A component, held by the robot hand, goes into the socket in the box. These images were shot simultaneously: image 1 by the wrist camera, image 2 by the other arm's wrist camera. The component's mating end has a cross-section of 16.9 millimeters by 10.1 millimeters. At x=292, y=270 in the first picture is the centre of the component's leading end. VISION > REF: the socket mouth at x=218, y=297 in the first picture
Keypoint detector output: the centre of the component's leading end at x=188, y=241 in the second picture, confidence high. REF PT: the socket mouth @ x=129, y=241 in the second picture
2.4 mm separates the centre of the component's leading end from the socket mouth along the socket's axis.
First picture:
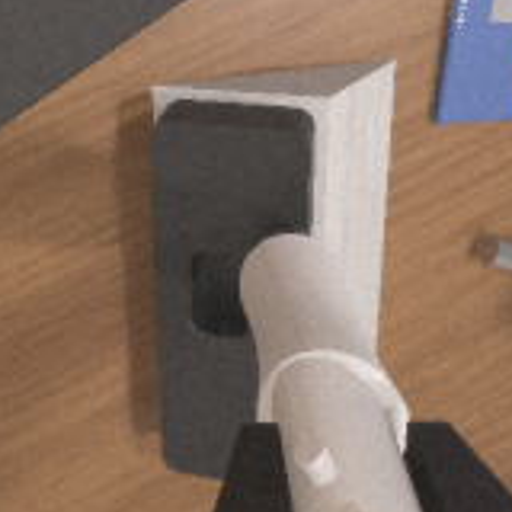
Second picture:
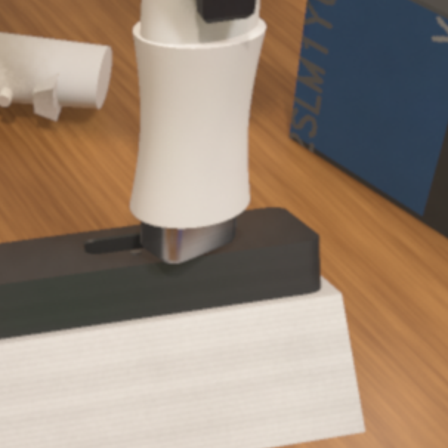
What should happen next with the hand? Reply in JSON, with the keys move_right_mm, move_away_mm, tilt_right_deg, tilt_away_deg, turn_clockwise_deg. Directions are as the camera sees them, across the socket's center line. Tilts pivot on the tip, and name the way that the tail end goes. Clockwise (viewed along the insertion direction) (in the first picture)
{"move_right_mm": -11.2, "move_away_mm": 11.8, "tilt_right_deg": -13, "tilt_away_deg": 8, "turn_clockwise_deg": 29}

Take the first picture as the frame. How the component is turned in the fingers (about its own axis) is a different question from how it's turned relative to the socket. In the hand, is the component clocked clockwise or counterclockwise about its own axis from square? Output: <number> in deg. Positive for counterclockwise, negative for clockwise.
29

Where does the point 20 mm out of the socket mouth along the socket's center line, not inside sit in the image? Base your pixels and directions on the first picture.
x=192, y=371

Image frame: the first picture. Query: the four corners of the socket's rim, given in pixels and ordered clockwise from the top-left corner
x=189, y=252, x=247, y=259, x=246, y=341, x=190, y=333

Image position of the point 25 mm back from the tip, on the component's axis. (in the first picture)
x=316, y=360

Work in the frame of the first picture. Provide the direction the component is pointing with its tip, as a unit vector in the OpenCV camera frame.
[-0.01, -0.25, 0.97]

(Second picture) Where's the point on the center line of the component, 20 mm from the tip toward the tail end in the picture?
x=194, y=138

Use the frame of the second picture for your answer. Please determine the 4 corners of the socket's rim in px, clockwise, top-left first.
x=82, y=240, x=168, y=229, x=178, y=242, x=88, y=255

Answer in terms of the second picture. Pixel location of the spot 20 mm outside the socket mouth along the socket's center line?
x=118, y=137

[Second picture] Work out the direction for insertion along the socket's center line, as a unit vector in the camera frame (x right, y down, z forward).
[0.09, 0.93, 0.36]

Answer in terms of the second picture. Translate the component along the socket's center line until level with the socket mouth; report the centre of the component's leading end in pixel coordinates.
x=189, y=254

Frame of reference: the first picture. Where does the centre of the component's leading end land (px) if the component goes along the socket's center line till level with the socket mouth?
x=294, y=263

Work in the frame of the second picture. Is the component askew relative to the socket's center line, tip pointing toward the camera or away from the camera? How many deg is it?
14 degrees away

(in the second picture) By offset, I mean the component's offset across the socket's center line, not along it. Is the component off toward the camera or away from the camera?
toward the camera

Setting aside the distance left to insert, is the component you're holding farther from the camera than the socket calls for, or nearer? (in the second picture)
Nearer
